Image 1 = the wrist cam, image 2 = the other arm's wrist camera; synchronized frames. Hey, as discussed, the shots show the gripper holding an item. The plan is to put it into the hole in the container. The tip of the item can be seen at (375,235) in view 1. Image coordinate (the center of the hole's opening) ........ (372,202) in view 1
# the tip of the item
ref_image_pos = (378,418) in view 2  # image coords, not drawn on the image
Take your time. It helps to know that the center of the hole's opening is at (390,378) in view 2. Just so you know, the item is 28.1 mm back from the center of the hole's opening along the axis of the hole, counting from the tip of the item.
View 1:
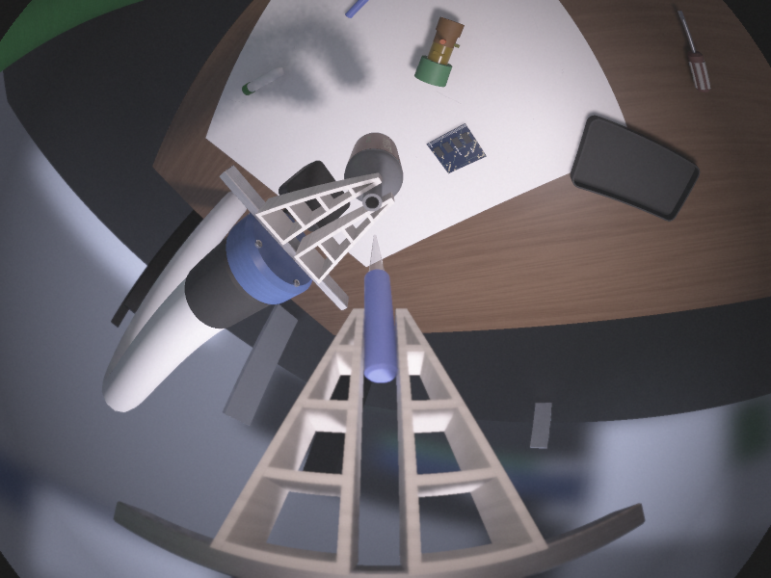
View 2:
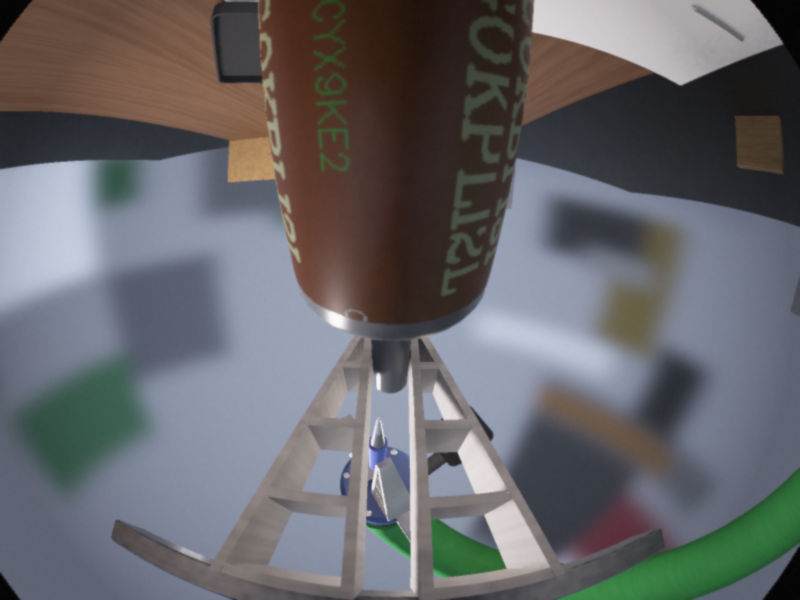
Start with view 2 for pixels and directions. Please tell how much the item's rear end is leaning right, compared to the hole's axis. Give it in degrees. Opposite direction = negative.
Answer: -2
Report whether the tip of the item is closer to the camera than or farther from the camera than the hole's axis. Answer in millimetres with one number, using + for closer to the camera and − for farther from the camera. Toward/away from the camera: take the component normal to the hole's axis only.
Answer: 0.2
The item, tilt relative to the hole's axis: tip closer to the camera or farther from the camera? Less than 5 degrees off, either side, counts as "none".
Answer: none
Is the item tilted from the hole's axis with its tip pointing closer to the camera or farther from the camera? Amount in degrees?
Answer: Closer, 1 degree
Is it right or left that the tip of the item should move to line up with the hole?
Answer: Right
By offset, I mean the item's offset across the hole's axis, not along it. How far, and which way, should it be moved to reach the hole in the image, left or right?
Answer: 4.3 mm right
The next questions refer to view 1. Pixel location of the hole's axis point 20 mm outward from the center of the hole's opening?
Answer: (371,219)
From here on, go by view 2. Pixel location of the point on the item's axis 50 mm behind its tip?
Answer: (377,455)
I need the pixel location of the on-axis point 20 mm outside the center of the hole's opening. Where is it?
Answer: (390,408)
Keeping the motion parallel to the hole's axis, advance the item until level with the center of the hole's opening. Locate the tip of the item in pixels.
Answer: (376,379)
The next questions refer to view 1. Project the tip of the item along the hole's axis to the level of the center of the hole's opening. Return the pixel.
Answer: (375,209)
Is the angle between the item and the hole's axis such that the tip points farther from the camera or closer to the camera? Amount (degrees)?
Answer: Closer, 1 degree
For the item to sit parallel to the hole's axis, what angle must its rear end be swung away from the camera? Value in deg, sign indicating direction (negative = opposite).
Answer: -1
